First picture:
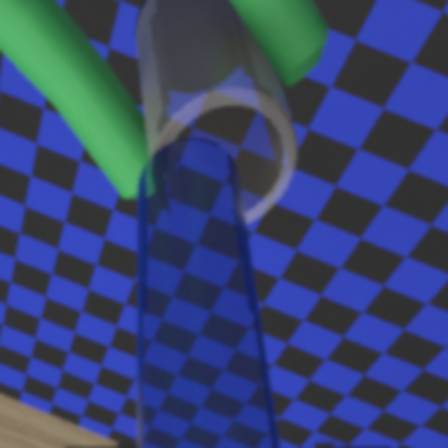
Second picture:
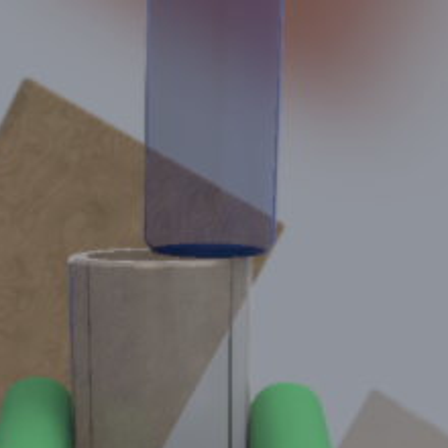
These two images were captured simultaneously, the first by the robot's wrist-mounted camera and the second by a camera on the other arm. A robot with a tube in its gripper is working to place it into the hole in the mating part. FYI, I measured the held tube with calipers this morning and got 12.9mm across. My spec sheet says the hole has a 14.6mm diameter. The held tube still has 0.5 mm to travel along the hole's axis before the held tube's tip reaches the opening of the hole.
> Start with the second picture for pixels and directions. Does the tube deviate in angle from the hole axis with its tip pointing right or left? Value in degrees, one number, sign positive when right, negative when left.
-1
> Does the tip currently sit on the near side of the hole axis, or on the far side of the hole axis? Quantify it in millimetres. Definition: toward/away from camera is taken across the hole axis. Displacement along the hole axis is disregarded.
1.0 mm to the near side
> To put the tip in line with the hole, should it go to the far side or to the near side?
Far side
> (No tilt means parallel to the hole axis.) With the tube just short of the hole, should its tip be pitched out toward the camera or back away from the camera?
Out toward the camera
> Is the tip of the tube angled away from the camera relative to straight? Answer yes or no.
yes
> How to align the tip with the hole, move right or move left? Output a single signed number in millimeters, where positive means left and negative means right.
+4.9
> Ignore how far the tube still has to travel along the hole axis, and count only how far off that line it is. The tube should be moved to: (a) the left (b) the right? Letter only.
a
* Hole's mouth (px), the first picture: (224, 164)
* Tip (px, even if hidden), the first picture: (187, 185)
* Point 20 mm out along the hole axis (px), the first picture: (242, 246)
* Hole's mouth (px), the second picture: (159, 254)
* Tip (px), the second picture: (208, 250)
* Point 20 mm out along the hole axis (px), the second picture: (157, 44)
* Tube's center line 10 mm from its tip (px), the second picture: (211, 146)
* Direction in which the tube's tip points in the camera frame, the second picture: [0.00, 0.95, 0.30]
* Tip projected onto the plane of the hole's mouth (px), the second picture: (208, 255)
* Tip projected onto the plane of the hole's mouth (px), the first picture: (187, 184)
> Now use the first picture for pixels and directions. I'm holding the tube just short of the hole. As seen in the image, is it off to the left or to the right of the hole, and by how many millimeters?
To the left, 4.9 mm
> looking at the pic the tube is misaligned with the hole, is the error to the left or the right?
to the left
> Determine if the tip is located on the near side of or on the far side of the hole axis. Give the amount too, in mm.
1.0 mm to the far side
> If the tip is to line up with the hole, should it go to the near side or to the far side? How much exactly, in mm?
1.0 mm to the near side
